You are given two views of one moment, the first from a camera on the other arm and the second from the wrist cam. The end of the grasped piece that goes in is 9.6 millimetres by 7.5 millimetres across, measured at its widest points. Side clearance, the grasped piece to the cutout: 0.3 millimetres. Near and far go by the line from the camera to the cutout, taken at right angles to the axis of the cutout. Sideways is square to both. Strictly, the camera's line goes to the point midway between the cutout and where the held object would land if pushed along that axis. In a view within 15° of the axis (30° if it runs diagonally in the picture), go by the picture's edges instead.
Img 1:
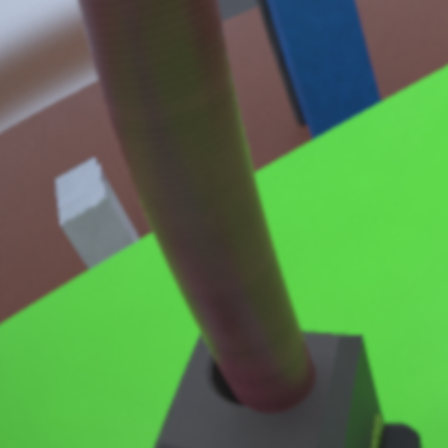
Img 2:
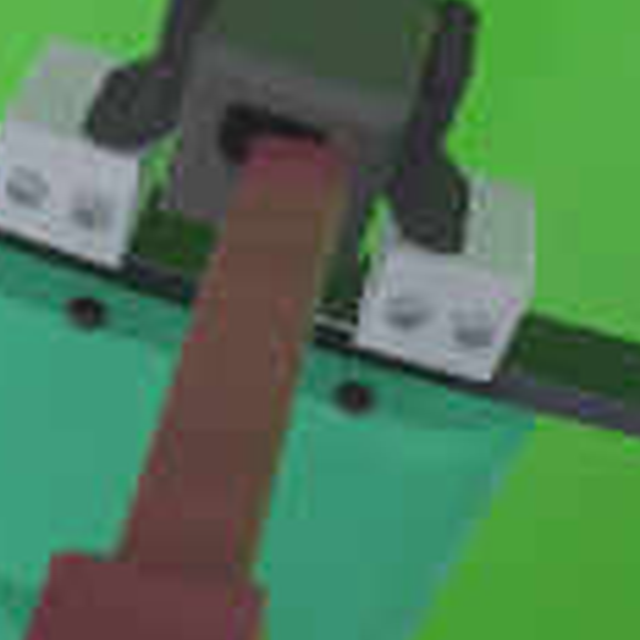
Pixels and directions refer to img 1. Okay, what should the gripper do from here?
Turn the grasped piece 12 degrees clockwise, as seen from its rear end. Move the grasped piece 1.7 mm to the left and 2.7 mm further from the camera. Then push it straight in.
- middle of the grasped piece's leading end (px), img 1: (273, 376)
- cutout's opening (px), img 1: (252, 365)
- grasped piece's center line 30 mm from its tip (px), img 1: (183, 143)
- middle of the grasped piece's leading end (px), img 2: (299, 164)
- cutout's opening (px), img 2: (272, 144)
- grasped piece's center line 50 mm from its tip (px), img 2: (172, 607)
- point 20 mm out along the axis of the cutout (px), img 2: (225, 285)
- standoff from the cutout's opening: 0.2 mm
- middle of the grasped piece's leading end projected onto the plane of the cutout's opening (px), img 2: (299, 163)
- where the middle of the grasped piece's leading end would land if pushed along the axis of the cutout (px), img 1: (273, 377)

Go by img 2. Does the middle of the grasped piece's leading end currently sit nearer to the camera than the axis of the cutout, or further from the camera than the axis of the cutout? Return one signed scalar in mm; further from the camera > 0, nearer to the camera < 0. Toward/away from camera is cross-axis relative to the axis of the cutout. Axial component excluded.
1.1
